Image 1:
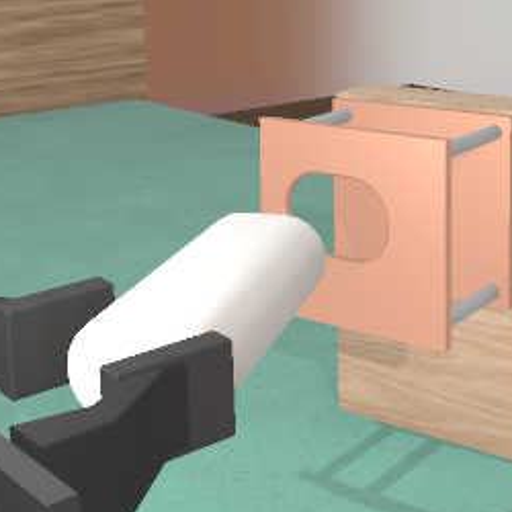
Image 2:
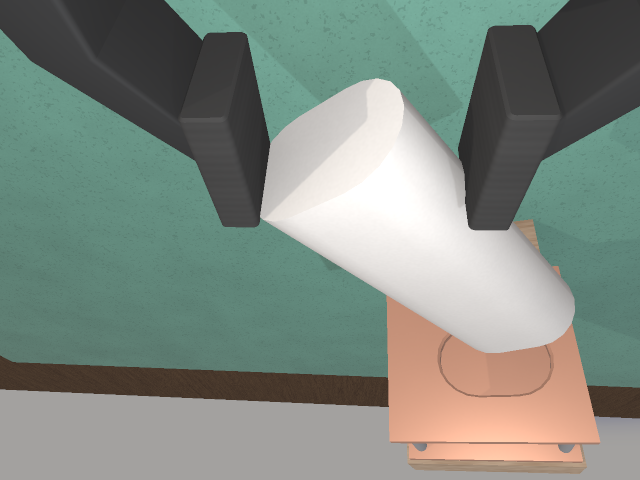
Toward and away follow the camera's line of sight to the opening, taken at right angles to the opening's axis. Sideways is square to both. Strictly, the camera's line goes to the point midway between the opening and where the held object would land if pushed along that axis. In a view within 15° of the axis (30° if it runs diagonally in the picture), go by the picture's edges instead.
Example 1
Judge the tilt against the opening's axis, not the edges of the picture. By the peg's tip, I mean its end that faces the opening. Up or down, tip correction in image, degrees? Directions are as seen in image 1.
Down 8°
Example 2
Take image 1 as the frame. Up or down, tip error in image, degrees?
Up 8°
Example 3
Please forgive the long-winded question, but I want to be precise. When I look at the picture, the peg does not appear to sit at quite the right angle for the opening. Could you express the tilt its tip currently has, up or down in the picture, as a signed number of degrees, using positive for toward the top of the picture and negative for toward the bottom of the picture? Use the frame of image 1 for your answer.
+8°
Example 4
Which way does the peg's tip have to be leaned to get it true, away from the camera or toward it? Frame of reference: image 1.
Toward
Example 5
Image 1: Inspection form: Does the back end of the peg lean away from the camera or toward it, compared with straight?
The back end leans 20° toward the camera.
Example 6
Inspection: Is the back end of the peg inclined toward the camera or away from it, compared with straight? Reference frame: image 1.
The back end is inclined 20° toward the camera.
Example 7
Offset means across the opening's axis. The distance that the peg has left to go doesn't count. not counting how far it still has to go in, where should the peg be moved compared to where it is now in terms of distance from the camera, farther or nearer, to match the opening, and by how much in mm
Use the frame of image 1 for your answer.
nearer, 9.5 mm
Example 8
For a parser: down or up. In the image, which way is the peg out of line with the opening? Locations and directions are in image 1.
down
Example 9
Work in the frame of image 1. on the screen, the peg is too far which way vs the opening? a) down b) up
a
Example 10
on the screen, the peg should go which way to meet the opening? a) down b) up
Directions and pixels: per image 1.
b
